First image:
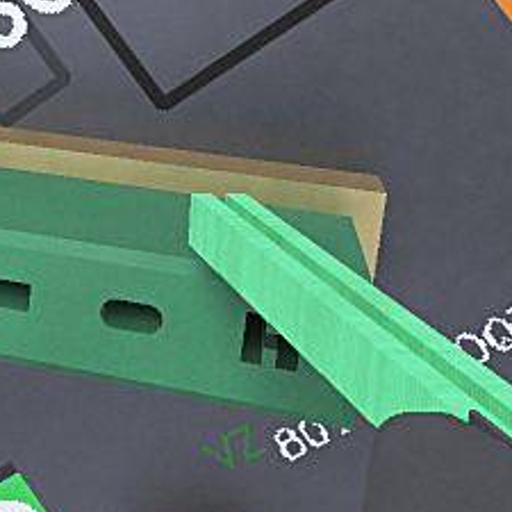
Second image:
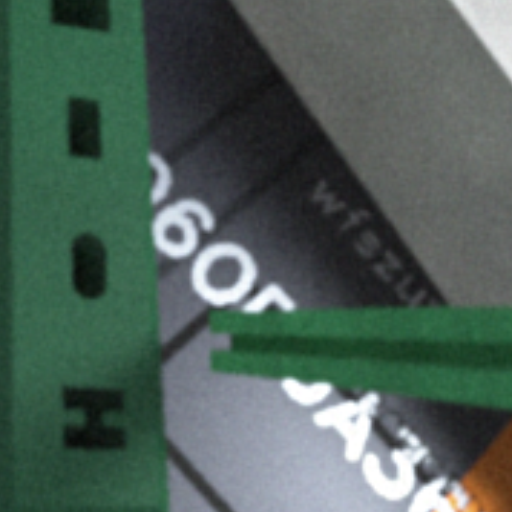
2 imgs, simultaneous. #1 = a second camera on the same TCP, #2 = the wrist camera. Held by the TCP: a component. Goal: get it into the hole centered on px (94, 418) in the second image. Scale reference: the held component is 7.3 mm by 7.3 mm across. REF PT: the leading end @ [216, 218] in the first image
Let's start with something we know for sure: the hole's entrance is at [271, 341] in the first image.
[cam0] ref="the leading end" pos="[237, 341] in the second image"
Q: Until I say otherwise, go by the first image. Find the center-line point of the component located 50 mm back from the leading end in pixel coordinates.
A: [389, 363]
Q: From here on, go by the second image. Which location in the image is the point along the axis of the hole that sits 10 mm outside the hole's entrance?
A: [119, 393]
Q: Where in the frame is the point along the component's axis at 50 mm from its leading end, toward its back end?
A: [482, 353]
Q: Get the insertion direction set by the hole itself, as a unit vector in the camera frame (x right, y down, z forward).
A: [-0.32, 0.35, 0.88]
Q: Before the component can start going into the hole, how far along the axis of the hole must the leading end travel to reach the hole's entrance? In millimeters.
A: 4 mm
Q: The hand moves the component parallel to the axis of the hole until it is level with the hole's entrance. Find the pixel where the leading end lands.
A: [225, 351]
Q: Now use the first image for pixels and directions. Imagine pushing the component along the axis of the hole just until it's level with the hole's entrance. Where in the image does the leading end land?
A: [217, 212]
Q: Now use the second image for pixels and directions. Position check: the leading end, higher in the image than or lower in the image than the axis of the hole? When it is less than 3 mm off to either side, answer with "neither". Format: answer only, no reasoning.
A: higher
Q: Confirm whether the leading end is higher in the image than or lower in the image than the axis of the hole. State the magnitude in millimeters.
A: higher, 10 mm
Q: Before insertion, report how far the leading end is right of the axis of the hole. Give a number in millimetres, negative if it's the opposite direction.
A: 17
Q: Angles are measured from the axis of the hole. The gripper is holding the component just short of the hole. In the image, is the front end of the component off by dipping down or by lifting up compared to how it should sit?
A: up
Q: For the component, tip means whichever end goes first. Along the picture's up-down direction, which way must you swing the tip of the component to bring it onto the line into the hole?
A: Downward
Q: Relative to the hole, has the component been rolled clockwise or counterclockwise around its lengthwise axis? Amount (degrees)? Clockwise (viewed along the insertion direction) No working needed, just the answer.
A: counterclockwise, 3.8°
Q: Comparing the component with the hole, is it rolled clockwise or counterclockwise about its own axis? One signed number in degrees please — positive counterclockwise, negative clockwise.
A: 3.8
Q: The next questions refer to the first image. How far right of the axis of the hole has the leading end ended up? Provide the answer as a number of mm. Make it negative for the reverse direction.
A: -8
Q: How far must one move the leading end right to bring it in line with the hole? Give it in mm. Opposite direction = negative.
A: 8
